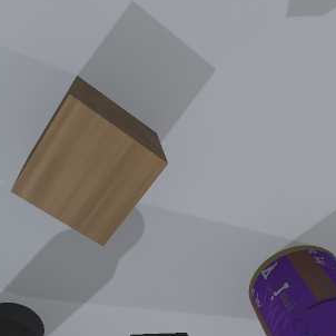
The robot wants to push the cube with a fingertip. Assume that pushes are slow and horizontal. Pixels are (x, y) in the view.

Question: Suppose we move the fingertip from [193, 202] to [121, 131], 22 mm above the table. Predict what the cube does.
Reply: It slides, and turns counterclockwise by about 40° (seen from above).
